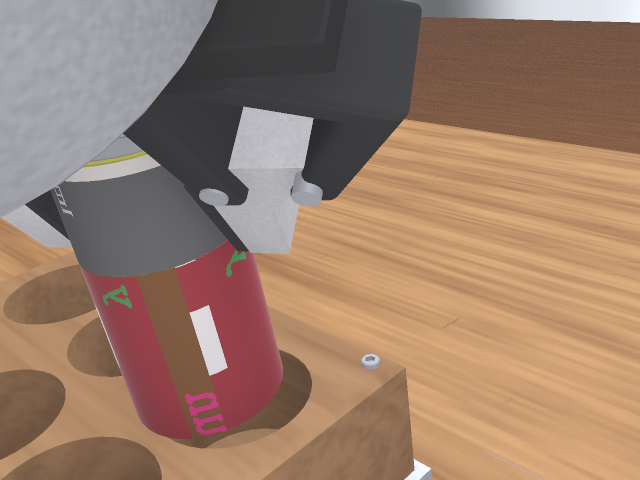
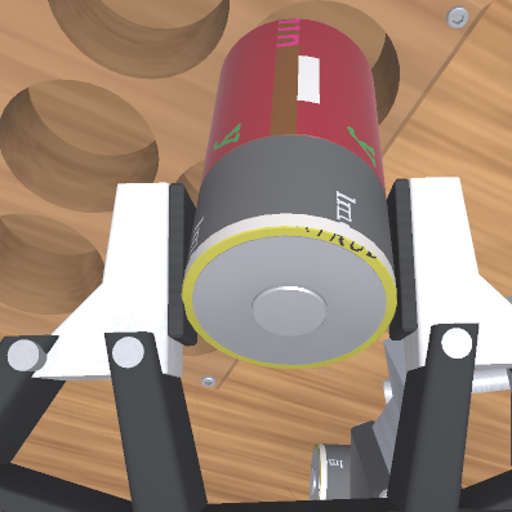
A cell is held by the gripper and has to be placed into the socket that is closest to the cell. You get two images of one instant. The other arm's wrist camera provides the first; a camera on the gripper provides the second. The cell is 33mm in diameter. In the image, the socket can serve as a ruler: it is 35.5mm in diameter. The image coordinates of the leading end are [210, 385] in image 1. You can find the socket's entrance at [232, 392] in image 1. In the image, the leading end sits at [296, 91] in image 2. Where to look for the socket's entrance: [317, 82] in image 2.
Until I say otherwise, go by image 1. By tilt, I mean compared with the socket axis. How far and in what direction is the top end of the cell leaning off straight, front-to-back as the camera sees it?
2.0° toward the camera

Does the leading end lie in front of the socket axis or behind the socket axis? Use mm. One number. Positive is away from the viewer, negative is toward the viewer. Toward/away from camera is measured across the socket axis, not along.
1.6

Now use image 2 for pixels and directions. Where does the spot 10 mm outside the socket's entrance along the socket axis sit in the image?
[319, 105]

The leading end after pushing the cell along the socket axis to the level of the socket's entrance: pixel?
[296, 86]

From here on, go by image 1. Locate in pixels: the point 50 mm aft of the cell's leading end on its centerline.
[145, 181]

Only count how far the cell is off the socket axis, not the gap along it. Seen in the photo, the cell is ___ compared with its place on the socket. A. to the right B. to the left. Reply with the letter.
B

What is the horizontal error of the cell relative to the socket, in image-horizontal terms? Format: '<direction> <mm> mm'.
left 4.4 mm

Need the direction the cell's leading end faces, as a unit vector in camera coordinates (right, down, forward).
[0.18, 0.87, 0.46]

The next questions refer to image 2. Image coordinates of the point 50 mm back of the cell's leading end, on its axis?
[291, 256]

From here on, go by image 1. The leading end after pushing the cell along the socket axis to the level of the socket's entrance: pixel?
[212, 393]

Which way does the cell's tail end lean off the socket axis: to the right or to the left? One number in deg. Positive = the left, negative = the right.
3.9

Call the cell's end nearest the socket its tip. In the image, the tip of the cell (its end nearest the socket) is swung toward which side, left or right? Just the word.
right

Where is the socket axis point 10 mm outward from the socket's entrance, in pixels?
[224, 355]

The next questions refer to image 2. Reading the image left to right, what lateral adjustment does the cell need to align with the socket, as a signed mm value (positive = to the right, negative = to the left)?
+4.7 mm

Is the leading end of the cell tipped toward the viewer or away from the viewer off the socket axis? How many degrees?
Toward, 3.6 deg

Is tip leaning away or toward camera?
toward
